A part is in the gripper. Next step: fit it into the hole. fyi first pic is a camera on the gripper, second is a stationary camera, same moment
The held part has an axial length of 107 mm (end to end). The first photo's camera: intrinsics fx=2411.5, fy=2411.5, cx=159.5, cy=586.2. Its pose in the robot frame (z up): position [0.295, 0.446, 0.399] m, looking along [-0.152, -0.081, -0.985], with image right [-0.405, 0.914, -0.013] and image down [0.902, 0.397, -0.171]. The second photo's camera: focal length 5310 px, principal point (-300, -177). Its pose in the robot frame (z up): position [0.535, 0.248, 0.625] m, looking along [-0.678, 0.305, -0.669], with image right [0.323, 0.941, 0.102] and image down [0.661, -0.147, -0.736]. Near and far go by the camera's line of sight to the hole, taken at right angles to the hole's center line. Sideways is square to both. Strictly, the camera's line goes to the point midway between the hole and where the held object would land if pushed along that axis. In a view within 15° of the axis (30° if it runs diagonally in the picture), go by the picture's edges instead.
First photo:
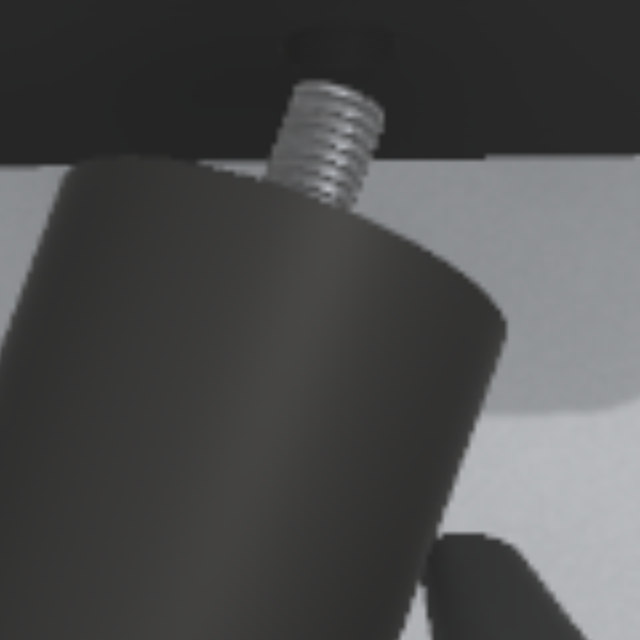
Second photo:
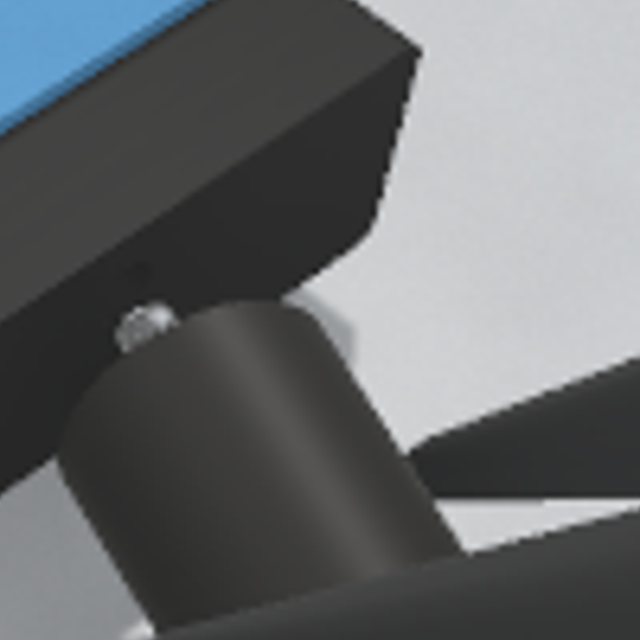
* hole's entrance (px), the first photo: (340, 46)
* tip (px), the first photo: (340, 103)
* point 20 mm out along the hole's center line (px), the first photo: (349, 373)
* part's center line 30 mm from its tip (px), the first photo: (173, 567)
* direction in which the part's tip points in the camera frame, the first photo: [0.34, -0.93, 0.15]
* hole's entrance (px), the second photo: (125, 292)
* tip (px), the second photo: (143, 324)
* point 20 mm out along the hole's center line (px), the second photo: (283, 418)
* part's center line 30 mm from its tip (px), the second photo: (291, 563)
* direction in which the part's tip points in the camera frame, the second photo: [-0.39, -0.66, 0.65]
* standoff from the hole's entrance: 2.7 mm
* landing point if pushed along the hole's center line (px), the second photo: (122, 307)
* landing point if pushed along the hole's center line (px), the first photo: (339, 61)

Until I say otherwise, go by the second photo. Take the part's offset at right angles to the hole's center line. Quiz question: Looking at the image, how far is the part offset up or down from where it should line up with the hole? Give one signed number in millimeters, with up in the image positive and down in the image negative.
-1.3 mm

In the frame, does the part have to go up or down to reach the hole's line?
It has to go up in the frame.

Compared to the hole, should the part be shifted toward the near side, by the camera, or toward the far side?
Toward the near side, 1.7 mm.

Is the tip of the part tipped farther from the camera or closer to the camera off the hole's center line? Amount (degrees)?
farther, 13 degrees

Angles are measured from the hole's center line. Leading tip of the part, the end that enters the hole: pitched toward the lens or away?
Away

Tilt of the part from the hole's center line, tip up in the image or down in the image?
up

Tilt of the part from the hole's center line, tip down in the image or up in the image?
up
